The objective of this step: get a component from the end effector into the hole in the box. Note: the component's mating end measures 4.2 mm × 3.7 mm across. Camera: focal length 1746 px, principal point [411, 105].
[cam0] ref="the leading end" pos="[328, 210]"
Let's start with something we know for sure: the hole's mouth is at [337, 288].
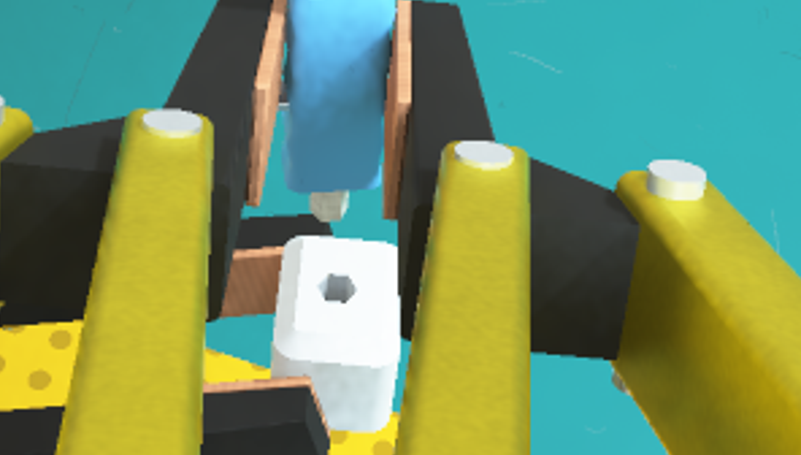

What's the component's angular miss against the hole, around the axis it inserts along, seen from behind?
11 degrees counterclockwise

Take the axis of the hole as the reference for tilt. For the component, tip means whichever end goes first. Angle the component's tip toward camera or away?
away

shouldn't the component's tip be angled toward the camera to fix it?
no

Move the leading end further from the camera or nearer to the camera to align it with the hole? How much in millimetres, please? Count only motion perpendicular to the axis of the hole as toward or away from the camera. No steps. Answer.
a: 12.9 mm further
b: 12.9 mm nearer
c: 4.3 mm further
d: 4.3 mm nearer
c

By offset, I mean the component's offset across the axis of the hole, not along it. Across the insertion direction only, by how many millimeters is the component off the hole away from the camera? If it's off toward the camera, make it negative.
-4.3 mm

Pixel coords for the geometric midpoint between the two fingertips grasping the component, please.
[337, 46]

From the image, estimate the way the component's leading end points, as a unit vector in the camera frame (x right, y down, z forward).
[-0.07, 0.76, 0.65]

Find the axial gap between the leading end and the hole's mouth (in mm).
18.8 mm

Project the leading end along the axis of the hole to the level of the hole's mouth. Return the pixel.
[318, 315]

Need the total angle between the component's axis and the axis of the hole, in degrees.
5 degrees
